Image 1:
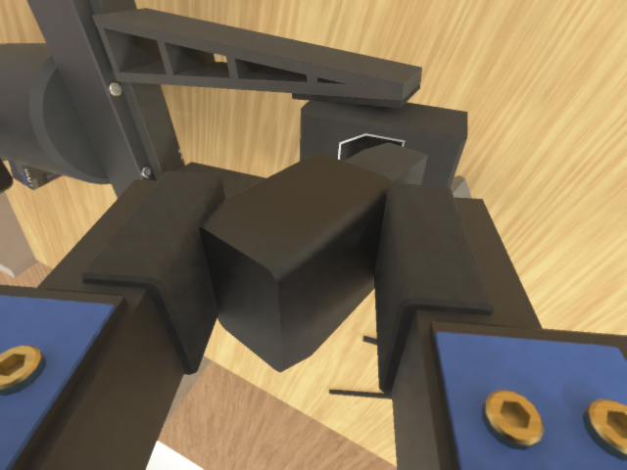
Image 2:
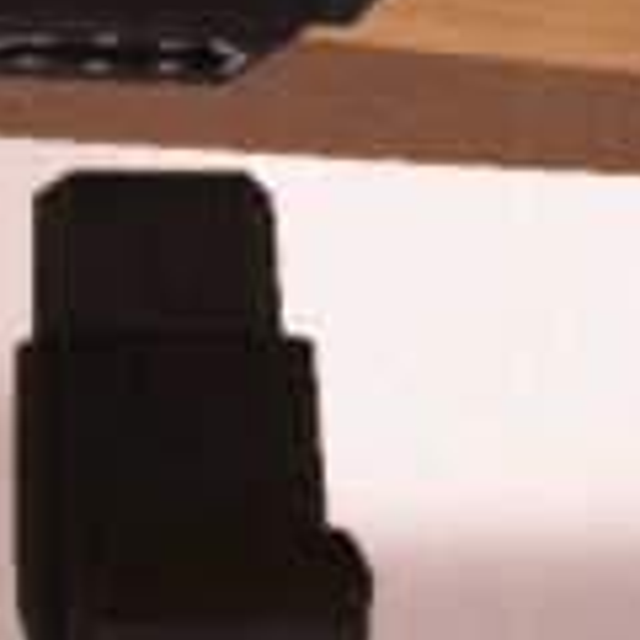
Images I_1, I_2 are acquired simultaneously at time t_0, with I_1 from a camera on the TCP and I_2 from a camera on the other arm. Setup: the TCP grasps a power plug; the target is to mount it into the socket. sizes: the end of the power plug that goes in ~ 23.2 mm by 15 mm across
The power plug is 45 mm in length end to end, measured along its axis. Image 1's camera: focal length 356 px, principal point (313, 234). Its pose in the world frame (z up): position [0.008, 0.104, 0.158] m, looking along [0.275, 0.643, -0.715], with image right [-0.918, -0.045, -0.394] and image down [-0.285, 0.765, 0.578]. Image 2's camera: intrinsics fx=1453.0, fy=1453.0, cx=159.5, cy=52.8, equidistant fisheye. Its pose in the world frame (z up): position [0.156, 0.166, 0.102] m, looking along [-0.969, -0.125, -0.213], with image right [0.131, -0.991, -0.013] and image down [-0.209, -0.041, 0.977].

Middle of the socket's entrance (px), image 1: (365, 177)
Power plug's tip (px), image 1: (387, 191)
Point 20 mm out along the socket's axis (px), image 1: (346, 218)
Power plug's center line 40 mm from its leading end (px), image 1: (263, 287)
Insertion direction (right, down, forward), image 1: [0.33, -0.60, 0.73]
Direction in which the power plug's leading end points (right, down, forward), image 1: [0.63, -0.47, 0.62]
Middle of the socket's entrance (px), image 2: (111, 53)
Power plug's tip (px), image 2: (153, 198)
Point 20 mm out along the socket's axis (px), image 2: (106, 272)
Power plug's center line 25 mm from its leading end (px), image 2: (162, 453)
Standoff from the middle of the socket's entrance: 13 mm
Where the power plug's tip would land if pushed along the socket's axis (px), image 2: (156, 66)
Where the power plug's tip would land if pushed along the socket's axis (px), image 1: (396, 166)

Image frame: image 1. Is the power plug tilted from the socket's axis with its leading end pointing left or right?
Right

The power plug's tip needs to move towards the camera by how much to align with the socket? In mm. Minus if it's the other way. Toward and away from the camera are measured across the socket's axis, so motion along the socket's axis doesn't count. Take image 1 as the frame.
-6

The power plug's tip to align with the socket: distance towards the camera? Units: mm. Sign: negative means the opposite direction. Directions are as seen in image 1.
-6

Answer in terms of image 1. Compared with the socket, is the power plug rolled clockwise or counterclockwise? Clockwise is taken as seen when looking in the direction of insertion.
Counterclockwise

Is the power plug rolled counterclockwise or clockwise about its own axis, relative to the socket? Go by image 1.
Counterclockwise

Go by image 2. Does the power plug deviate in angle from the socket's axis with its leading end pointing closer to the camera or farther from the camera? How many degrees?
Farther, 20°

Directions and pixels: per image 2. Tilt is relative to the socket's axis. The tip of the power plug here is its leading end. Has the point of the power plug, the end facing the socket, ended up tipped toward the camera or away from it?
Away from it
